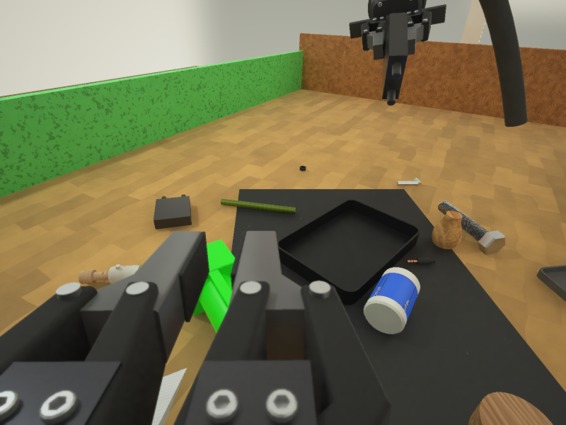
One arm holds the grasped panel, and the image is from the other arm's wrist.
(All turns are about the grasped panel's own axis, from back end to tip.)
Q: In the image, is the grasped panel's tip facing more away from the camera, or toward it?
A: Toward
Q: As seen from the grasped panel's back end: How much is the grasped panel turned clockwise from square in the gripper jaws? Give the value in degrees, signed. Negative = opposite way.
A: -9
